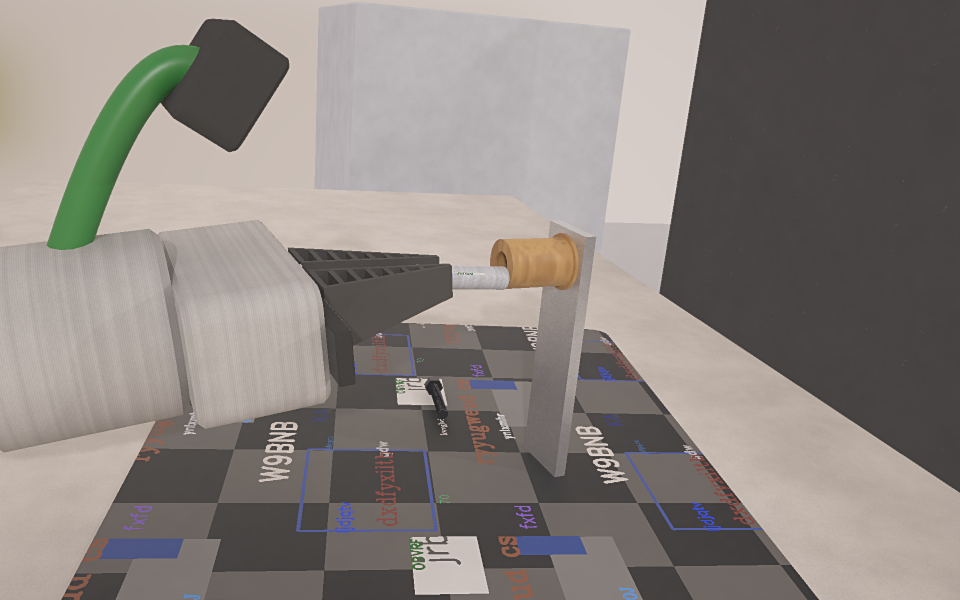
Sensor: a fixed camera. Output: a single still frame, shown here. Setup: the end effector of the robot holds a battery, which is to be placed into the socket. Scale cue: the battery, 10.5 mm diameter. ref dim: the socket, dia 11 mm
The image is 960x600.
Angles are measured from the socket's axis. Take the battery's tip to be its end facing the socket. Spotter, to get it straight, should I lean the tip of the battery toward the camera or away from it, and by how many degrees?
Toward the camera, 4°

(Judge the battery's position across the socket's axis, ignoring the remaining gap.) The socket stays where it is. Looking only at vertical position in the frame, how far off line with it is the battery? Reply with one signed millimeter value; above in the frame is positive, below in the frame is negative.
-6.5 mm

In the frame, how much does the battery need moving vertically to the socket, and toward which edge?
6.5 mm, toward the top edge

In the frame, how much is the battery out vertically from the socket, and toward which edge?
6.5 mm, toward the bottom edge

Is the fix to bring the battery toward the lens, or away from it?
Away from the lens, 3.4 mm.

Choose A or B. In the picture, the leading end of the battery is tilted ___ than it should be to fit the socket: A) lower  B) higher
A
